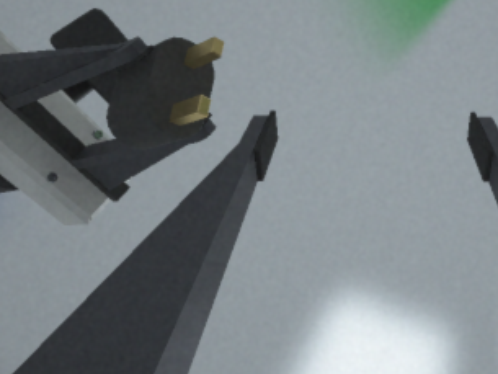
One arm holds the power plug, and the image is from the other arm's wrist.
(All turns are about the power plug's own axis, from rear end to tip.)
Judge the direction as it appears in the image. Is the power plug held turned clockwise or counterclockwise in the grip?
Counterclockwise
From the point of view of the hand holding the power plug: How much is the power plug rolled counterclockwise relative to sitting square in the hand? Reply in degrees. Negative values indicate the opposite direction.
-26.7
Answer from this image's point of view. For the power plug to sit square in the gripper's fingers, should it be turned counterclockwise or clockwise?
Clockwise
